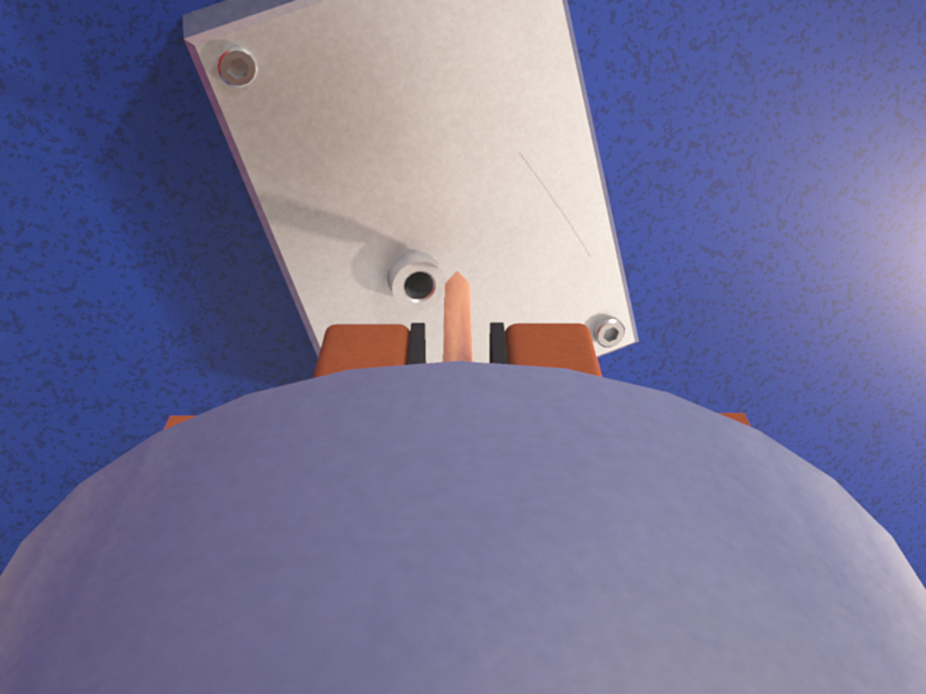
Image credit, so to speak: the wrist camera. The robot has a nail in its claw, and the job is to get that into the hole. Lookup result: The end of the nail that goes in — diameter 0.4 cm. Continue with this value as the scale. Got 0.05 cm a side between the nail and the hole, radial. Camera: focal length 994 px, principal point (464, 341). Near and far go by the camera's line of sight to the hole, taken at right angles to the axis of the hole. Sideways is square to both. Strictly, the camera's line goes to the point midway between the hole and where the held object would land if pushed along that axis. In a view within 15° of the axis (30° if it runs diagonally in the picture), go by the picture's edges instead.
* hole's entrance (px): (419, 286)
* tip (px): (457, 272)
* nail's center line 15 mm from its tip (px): (457, 313)
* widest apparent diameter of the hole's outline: 31 px
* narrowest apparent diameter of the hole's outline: 27 px
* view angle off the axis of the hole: 28 degrees
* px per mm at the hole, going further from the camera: 5.6
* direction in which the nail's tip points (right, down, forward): [-0.01, -0.46, 0.89]
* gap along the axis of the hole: 1.1 mm
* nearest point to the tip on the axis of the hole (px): (420, 289)
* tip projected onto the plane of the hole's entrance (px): (455, 270)
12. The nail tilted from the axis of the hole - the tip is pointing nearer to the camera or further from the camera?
further
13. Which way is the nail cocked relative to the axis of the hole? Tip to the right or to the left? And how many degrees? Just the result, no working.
right, 12 degrees
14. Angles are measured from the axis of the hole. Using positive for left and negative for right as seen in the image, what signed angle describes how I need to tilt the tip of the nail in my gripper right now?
12°
